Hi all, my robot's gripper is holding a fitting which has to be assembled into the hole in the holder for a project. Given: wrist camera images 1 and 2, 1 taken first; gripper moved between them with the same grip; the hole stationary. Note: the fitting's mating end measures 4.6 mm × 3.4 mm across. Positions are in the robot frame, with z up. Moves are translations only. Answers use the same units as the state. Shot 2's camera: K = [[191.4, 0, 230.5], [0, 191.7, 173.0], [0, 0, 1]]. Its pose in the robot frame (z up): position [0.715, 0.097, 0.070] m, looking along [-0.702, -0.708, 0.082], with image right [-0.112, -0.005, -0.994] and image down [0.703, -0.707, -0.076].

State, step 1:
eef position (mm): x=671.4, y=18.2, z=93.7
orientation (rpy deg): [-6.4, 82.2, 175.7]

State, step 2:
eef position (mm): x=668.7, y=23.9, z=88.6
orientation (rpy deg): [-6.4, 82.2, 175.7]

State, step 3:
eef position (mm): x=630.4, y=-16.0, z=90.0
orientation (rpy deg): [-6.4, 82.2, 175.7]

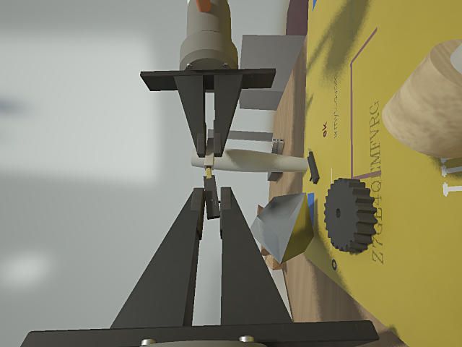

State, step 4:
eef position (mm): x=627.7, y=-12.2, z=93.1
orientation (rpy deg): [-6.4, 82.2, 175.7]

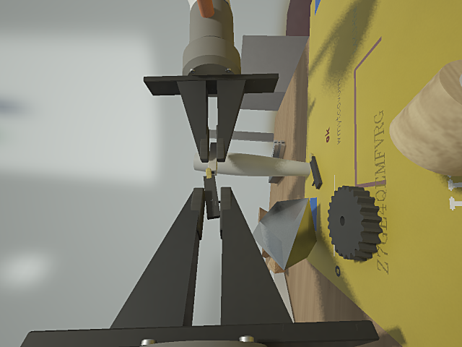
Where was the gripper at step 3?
x=630.4, y=-16.0, z=90.0
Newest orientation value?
[-6.4, 82.2, 175.7]
